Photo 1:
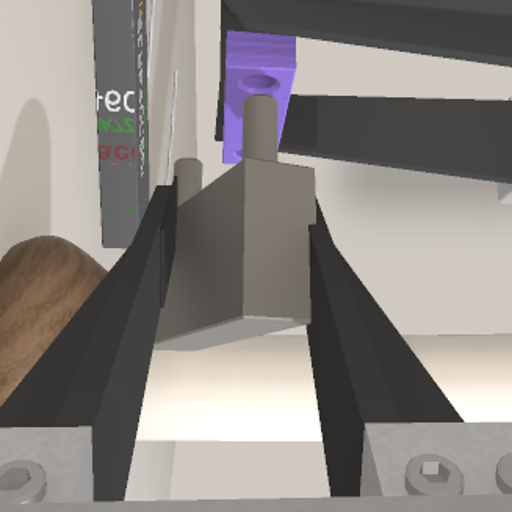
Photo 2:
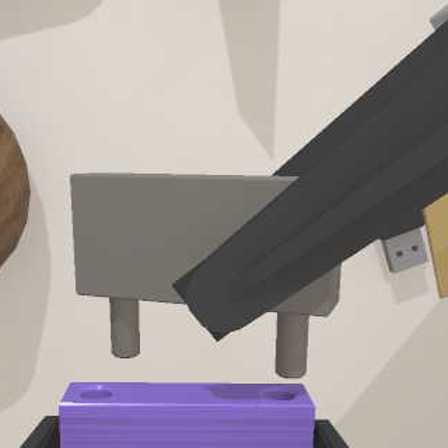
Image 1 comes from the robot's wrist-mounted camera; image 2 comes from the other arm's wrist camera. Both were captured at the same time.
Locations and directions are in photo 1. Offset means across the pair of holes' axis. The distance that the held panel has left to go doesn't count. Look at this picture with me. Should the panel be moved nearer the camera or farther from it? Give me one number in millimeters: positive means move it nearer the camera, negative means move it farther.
-4 mm

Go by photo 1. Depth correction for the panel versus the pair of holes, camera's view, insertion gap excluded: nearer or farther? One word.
farther

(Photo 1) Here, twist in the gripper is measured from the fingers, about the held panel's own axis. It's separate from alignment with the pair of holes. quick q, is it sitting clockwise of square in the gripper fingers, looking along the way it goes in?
yes

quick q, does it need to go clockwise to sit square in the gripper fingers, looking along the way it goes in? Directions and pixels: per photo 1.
no

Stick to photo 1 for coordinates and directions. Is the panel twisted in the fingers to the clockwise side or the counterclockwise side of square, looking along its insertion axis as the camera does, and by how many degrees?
the clockwise side, 23 degrees

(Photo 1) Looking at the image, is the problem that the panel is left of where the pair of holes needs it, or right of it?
It's left of it.

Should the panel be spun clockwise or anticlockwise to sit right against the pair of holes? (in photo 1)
anticlockwise
